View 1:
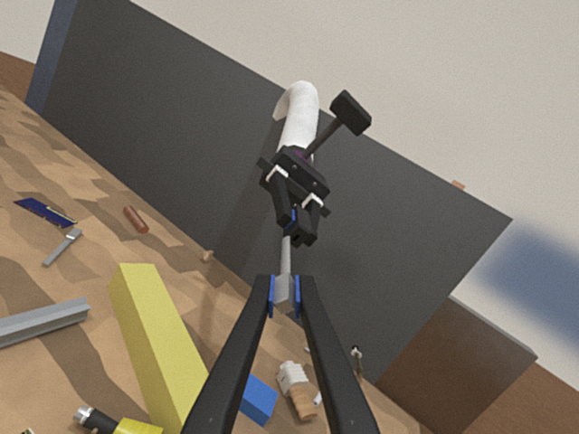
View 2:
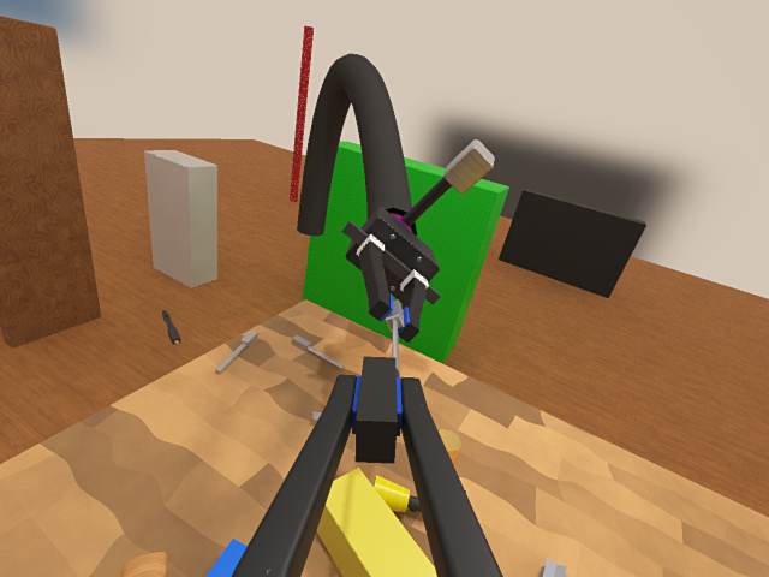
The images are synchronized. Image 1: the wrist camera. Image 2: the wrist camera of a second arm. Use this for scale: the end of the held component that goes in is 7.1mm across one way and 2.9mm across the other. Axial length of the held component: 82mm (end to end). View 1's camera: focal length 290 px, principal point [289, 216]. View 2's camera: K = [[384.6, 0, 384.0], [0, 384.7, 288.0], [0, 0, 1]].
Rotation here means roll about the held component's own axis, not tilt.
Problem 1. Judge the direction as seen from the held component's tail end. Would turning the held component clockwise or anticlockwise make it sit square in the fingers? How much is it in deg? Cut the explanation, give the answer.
Clockwise, 29°

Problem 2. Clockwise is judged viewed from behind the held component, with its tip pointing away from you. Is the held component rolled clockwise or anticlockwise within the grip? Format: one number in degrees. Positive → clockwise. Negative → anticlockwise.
-29

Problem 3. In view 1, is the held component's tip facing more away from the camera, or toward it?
Away

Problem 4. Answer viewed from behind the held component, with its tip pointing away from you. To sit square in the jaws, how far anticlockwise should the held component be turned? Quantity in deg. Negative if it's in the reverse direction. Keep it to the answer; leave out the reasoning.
-29
